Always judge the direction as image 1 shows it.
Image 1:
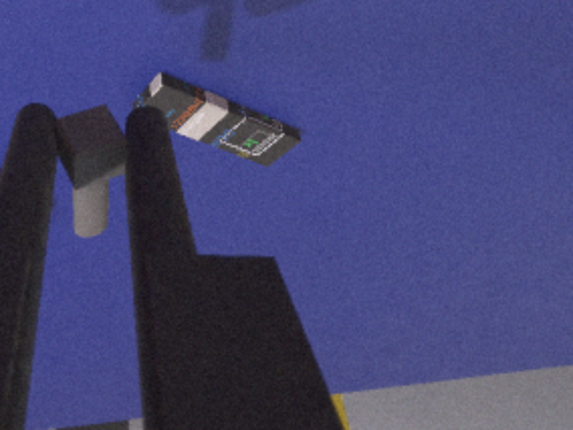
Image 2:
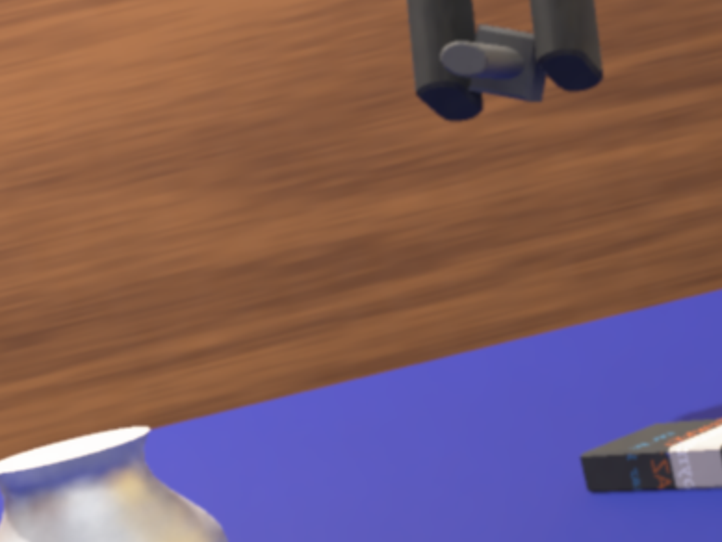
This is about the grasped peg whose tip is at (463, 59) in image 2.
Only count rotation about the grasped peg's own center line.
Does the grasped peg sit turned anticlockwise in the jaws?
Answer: Yes

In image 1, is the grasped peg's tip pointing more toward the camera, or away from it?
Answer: Away

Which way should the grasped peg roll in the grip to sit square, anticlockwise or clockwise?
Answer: Clockwise
